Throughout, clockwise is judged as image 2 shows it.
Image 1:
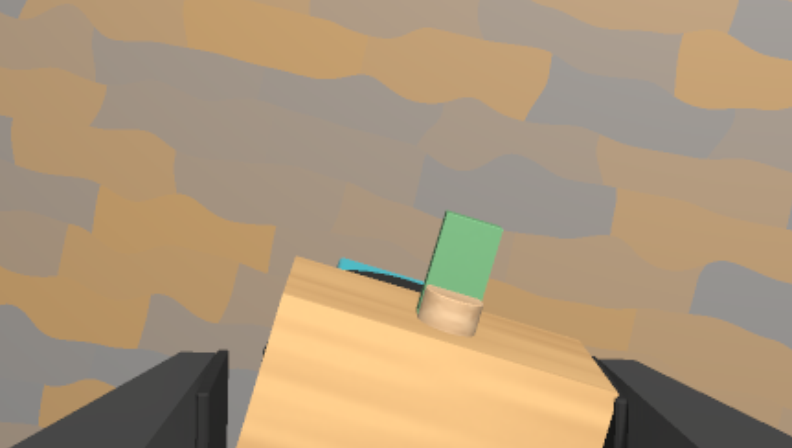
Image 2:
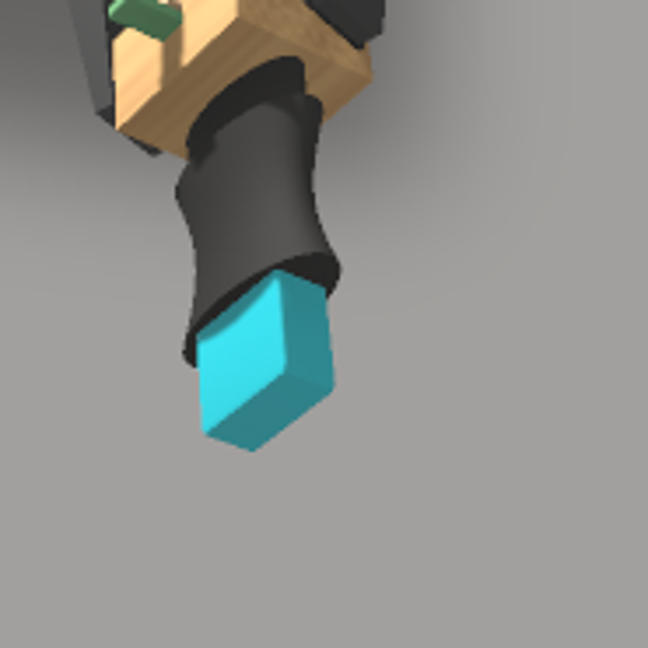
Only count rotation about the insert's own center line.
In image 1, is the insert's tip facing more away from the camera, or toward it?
away
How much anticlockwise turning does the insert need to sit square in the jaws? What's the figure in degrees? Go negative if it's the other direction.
-15.6
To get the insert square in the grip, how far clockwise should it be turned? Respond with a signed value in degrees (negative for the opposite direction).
15.6
